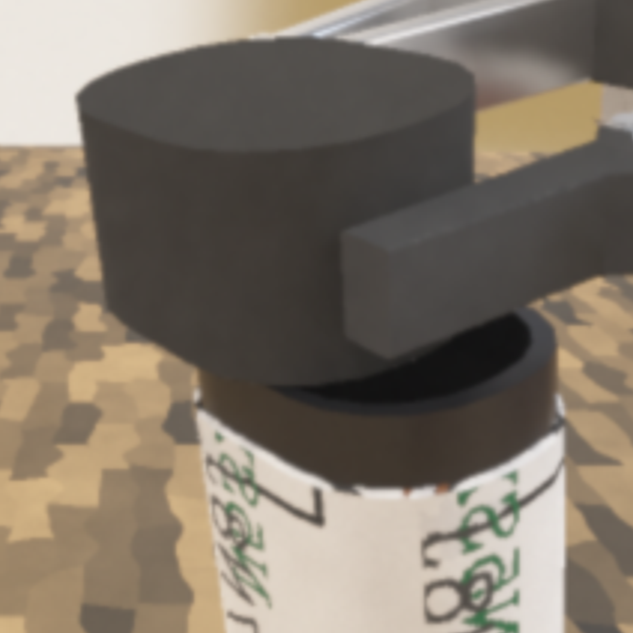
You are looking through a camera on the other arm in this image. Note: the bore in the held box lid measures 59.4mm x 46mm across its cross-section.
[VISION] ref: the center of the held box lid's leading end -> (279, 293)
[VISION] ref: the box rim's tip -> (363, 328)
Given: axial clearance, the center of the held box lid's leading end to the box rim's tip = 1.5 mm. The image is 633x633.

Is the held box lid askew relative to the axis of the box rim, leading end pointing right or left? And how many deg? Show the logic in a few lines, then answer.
Leading end at (279, 293)
30 mm back along its center line: (266, 117)
If it were straight, that would be at (261, 115)
The difference has a component of 5.0 px right
At about 6.57 px/mm, that's 5.0 / 6.57 = 0.8 mm
Its rear end leans asin(0.8 / 30) = 2° that way, so its leading end points left
So: Left, 2 deg
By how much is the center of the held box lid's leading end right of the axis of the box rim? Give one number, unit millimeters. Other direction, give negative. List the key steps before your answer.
Leading end at (279, 293), box rim at (363, 328)
Gap along the axis ≈ 1.5 mm
Pushed straight on, it lands at (280, 302)
Its miss has a component of 80.1 px left
Scale that way ≈ 6.36 px/mm
Offset = 80.1 / 6.36 = 12.6 mm
So: -12.6
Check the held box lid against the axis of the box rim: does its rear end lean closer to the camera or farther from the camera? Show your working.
If it were straight, the held box lid would be seen about 67° from end-on
It's seen about 65° from end-on
Its rear end leans 67 - 65 = 2° closer to the camera, so its leading end points farther from the camera
So: Closer
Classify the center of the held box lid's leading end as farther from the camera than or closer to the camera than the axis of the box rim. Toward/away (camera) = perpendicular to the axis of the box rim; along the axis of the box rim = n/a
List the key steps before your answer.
Leading end at (279, 293), box rim at (363, 328)
Gap along the axis ≈ 1.5 mm
Pushed straight on, it lands at (280, 302)
Its miss has a component of 33.3 px farther from the camera
Scale that way ≈ 2.59 px/mm
Offset = 33.3 / 2.59 = 12.9 mm
So: Farther
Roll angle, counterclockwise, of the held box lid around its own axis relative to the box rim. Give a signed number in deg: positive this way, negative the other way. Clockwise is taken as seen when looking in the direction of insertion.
0
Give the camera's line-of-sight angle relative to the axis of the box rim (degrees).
65 deg
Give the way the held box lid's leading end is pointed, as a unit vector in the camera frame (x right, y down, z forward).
[0.13, 0.88, 0.46]
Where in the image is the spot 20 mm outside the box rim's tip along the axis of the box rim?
(354, 205)
